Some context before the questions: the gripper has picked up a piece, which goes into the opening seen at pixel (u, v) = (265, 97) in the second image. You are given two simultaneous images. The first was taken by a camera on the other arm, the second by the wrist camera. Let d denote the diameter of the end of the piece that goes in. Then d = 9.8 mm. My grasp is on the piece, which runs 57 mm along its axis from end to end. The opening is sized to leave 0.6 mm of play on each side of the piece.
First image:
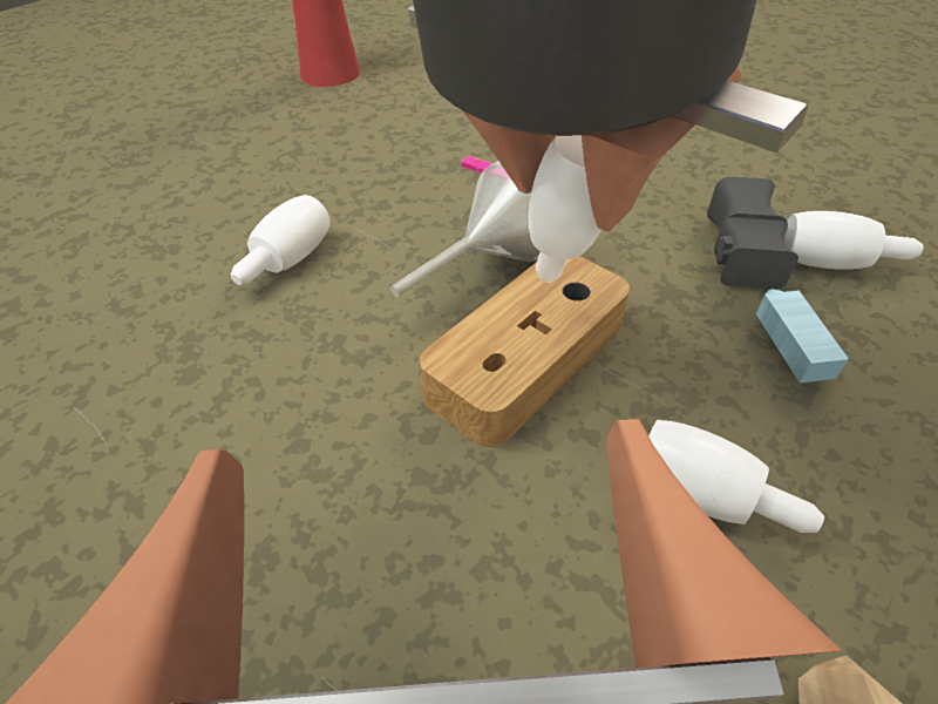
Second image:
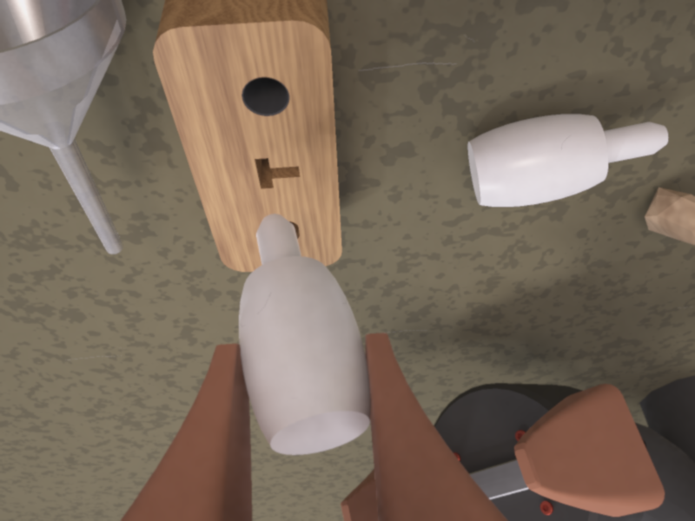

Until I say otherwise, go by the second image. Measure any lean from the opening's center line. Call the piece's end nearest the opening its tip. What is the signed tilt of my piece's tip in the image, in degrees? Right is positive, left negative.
-10.1°
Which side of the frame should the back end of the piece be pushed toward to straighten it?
Left
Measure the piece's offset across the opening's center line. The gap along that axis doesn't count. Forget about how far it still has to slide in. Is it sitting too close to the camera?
No
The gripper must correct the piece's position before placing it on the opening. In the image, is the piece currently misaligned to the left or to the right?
To the right
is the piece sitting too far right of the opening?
yes
